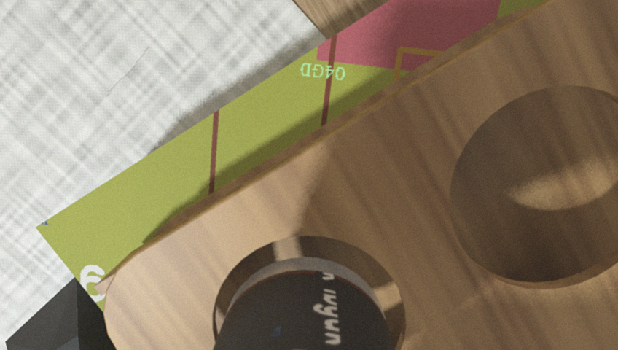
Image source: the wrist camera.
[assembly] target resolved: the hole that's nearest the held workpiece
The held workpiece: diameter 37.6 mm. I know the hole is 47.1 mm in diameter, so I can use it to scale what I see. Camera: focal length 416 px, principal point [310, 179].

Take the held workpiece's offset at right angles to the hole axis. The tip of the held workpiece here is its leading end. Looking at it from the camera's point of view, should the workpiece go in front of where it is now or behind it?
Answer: behind
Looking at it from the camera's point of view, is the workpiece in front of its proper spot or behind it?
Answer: front
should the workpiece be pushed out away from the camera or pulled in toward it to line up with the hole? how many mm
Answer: pushed out away from the camera, 1.0 mm
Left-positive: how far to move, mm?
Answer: -0.8 mm
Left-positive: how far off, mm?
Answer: 0.8 mm
